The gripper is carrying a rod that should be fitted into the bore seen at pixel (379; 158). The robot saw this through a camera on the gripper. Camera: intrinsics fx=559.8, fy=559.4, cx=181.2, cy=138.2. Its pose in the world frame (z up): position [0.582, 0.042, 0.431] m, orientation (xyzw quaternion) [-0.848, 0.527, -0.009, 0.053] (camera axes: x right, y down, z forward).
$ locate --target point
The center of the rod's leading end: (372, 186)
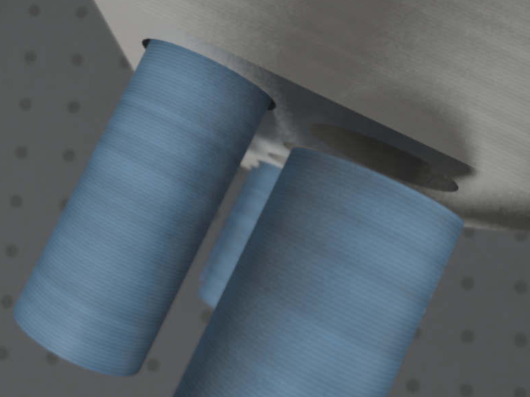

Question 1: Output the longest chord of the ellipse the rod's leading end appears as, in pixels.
188
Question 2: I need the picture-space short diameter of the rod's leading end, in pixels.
25
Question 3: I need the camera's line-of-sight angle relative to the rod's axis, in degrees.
82.0
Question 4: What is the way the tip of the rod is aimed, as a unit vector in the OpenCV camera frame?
[0.44, -0.89, 0.07]
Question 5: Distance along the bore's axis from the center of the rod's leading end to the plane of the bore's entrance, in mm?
7.6 mm
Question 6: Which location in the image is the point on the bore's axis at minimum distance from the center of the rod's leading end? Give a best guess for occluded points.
(360, 199)
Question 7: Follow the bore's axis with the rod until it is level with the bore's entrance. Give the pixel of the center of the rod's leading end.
(397, 134)
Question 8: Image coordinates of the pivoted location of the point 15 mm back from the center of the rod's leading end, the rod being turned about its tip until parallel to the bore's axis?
(322, 292)
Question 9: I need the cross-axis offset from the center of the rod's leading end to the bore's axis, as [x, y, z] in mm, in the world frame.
[0.0, -4.1, -19.6]
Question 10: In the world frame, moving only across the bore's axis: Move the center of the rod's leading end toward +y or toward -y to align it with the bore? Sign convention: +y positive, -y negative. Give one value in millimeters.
-4.1
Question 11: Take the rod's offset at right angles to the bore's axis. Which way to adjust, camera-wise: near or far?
Far.
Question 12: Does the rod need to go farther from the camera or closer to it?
Farther from the camera, by 20.0 mm.
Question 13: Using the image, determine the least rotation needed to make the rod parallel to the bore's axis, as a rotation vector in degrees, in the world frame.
[0, 0, 0]
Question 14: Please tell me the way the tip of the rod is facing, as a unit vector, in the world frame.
[1.00, 0.00, 0.00]
